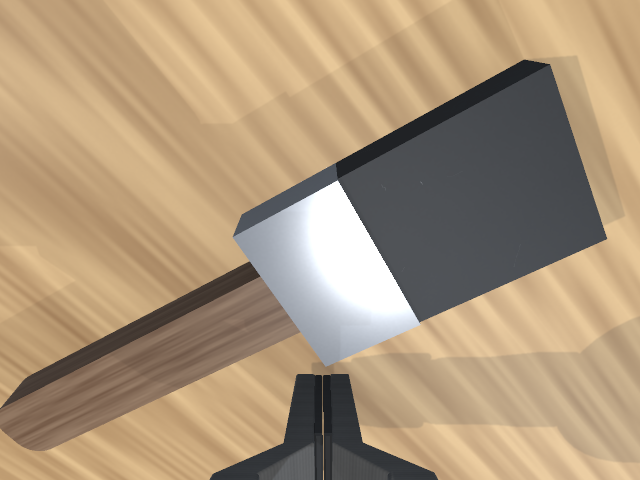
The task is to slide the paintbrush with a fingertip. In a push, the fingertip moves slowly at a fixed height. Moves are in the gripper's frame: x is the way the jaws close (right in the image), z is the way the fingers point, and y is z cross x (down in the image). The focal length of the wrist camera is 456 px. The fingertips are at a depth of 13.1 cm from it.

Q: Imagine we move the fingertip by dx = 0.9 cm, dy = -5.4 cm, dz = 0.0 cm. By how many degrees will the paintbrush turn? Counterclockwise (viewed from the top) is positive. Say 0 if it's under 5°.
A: 20

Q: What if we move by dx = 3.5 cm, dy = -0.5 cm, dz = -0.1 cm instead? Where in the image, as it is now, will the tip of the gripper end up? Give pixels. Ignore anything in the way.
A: (447, 391)
